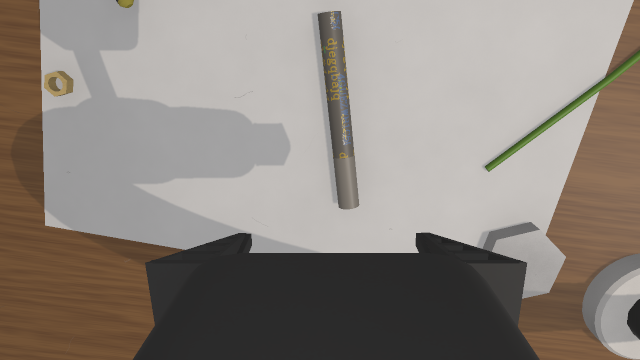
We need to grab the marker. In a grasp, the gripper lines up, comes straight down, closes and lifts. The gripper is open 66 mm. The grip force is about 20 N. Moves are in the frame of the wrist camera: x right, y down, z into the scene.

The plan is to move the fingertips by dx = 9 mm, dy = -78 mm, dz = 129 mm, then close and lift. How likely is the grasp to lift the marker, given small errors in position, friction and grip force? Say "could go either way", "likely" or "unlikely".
could go either way
